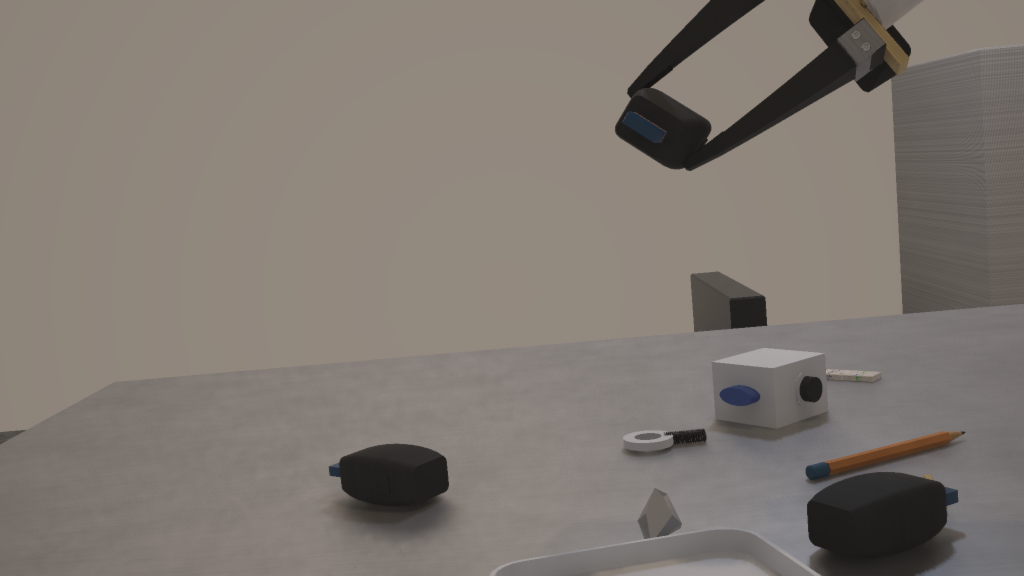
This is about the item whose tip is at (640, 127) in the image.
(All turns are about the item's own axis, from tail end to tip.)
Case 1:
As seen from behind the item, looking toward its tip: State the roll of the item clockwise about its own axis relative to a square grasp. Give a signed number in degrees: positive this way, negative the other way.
19
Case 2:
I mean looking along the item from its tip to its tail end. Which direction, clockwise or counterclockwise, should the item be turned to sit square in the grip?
clockwise
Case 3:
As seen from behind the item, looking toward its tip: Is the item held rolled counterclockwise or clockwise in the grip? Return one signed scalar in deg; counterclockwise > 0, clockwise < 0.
-19
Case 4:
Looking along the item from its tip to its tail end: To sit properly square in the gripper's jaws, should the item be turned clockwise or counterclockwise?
clockwise
